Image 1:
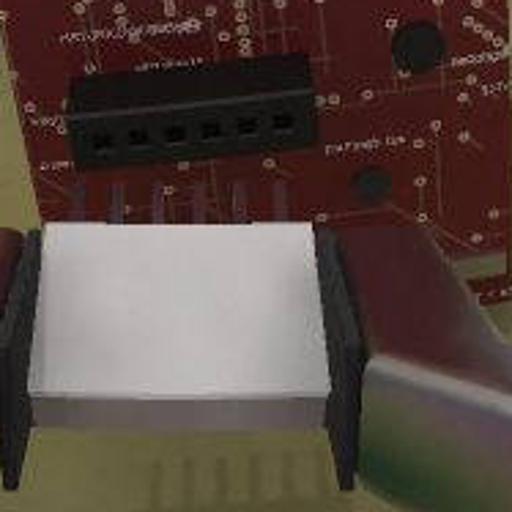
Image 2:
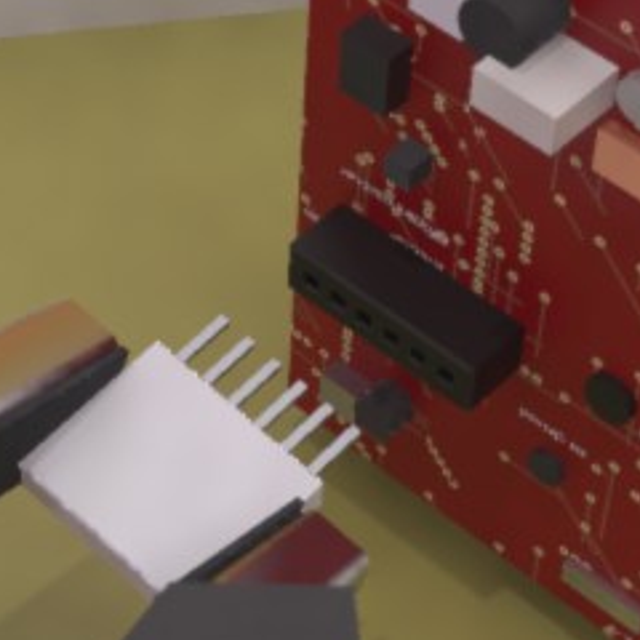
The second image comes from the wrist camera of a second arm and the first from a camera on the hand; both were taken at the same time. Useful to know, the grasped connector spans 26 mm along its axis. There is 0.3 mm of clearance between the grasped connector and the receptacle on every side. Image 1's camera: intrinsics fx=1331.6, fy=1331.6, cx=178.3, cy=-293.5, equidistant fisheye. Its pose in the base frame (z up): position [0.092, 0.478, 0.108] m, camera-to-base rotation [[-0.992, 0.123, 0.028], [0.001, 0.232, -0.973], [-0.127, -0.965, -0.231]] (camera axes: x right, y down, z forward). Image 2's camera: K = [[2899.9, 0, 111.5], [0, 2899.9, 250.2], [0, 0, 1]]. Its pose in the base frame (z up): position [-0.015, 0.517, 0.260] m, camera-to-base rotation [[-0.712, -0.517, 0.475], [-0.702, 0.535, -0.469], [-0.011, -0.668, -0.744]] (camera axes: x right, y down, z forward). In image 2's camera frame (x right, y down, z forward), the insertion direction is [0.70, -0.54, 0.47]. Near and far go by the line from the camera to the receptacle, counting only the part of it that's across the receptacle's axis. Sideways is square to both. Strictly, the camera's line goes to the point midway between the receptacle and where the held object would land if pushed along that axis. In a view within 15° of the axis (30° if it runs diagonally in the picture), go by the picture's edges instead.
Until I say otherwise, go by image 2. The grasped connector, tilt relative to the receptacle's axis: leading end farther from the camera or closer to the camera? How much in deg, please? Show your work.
If it were straight, the grasped connector would be seen about 61° from end-on
It's seen about 68° from end-on
Its rear end leans 68 - 61 = 7° farther from the camera, so its leading end points closer to the camera
So: Closer, 7°
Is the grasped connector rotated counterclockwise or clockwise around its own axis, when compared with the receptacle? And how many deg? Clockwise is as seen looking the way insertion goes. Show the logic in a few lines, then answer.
Across its leading end, its midline runs from (221, 317) to (360, 434)
Matched to the receptacle, that would run from (221, 323) to (360, 428)
So it's rolled about 7° clockwise
So: Clockwise, 7°
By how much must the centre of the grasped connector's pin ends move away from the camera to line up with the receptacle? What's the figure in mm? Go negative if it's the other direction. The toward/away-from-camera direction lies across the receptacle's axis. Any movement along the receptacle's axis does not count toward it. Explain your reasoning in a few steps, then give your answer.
Image 2: leading end at (290, 374), receptacle at (376, 328)
Image 1: leading end at (178, 186), receptacle at (193, 134)
Let g be the gap along the axis, d the offset away from image 2's camera, and s the offset downward in image 2
s ≈ -1.9 mm
In image 2 it looks 9.3 mm out along the axis: 0.86 g + 0.52 d = 9.3
In image 1 it looks 4.6 mm out along the axis: 0.53 g + 0.79 d + 0.31 s = 4.6
Solving: g = 11.5 mm, d = -1.2 mm
So: +1.2
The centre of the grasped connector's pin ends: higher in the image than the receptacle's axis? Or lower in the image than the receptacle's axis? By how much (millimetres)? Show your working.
Leading end at (290, 374), receptacle at (376, 328)
Gap along the axis ≈ 11.5 mm
Pushed straight in, it lands at (368, 310)
Its miss has a component of 19.0 px up in the image
Scale that way ≈ 10.1 px/mm
Offset = 19.0 / 10.1 = 1.9 mm
So: Higher, 1.9 mm
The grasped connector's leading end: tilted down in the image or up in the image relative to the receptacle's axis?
Up
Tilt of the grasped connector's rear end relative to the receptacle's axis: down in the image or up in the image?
Down
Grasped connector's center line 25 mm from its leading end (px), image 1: (178, 404)
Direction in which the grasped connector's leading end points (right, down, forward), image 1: [0.00, -0.37, 0.93]
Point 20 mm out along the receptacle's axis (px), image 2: (239, 442)
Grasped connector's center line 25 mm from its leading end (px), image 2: (108, 541)
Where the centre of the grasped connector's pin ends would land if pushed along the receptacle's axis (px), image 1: (178, 119)
